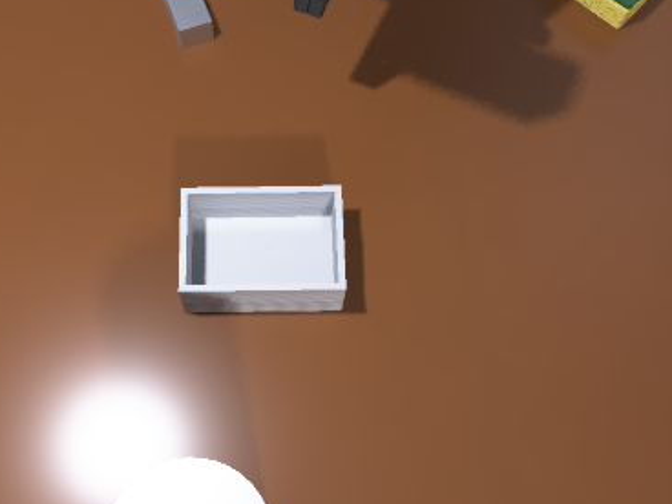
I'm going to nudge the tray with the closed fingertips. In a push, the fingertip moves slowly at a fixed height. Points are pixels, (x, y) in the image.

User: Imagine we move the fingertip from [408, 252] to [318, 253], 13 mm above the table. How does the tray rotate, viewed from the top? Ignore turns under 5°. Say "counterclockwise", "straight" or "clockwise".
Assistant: straight
